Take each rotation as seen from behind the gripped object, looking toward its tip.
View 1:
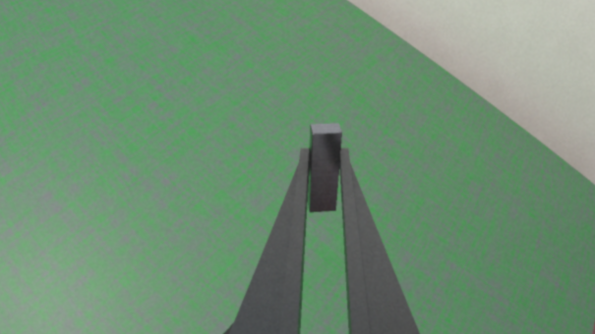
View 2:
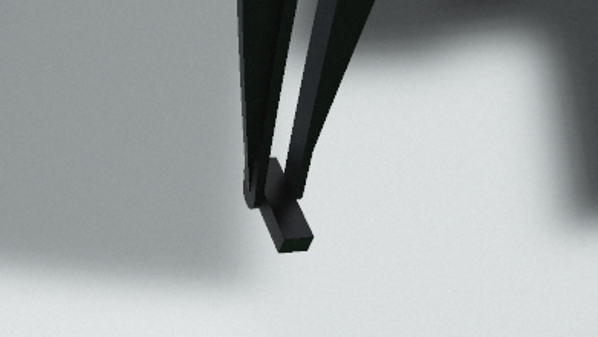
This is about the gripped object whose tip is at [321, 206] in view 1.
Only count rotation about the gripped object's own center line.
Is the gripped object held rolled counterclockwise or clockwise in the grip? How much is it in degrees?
9° counterclockwise
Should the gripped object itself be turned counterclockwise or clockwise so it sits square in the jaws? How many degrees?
9° clockwise
